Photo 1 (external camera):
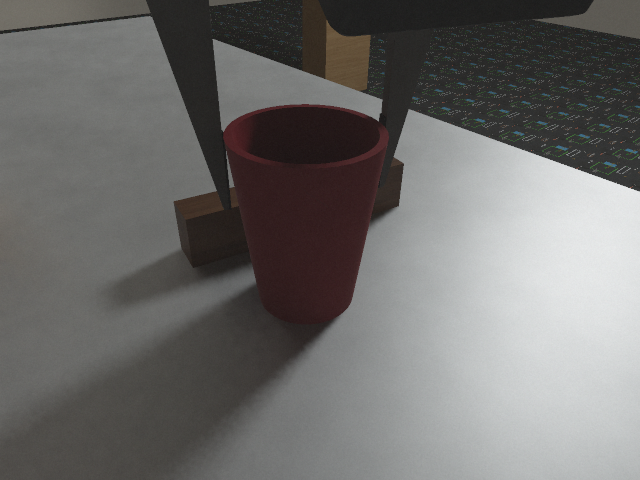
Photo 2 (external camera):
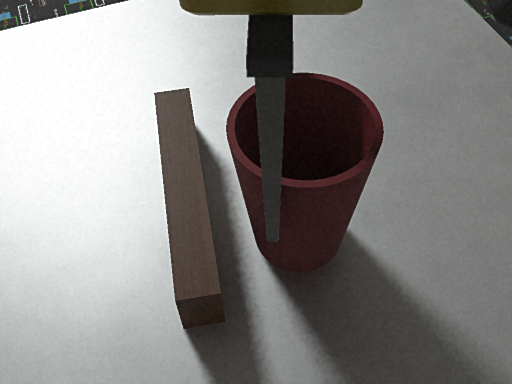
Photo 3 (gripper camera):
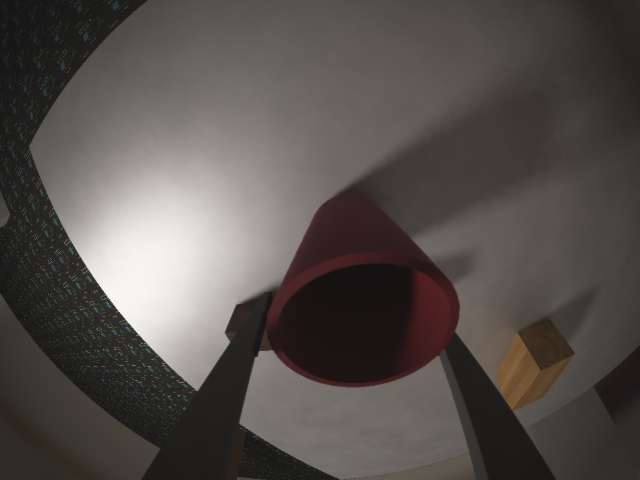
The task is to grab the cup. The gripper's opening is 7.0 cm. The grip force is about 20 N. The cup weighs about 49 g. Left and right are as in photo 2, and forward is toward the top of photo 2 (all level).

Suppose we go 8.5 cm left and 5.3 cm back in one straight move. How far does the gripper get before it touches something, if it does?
All the way
